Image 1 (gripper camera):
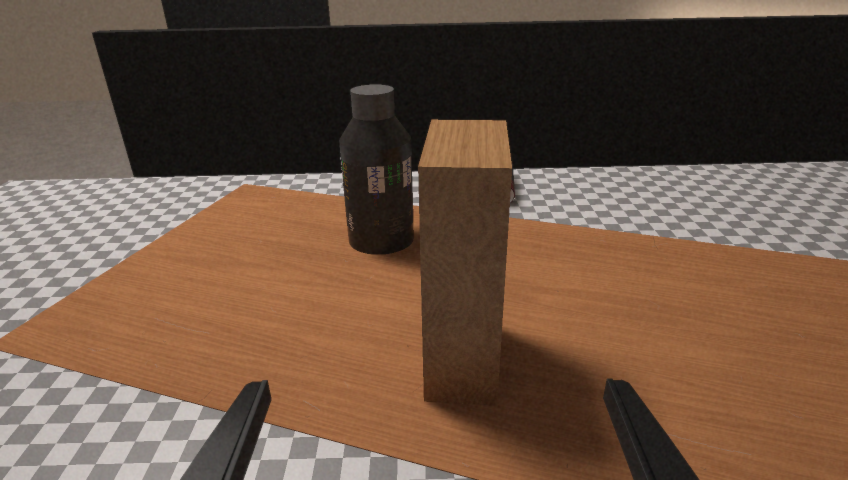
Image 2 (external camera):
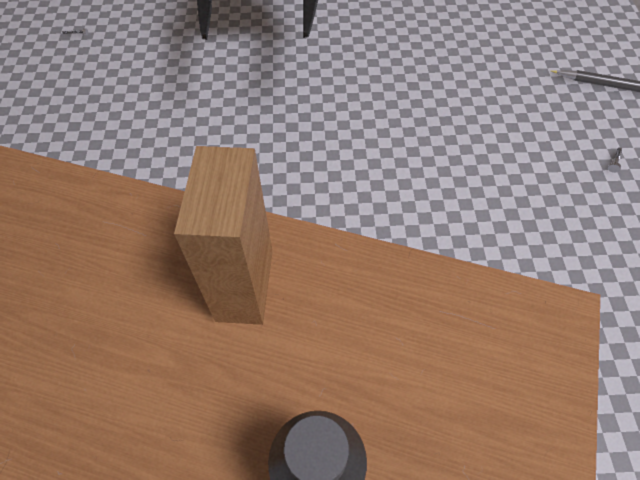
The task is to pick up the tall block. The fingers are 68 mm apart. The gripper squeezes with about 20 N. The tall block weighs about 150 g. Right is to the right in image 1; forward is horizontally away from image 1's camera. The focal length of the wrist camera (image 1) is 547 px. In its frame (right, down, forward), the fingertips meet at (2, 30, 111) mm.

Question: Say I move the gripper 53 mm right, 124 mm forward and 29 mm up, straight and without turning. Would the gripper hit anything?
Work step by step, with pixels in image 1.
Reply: Path of the gripper's tip: (436, 388) to (570, 93)
Height above the table: 114 mm to 142 mm
Nothing is in the way.
Answer: No

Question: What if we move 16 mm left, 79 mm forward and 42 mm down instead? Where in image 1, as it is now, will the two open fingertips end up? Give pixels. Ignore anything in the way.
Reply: (297, 319) and (482, 318)

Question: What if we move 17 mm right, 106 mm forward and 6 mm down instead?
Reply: (385, 199) and (565, 197)

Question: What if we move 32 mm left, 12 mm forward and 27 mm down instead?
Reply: (172, 436) and (446, 436)

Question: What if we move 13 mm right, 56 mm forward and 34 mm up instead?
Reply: (350, 139) and (610, 136)

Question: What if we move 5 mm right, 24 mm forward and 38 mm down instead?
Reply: (330, 430) and (578, 429)

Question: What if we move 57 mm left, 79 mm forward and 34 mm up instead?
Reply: (129, 121) and (353, 118)
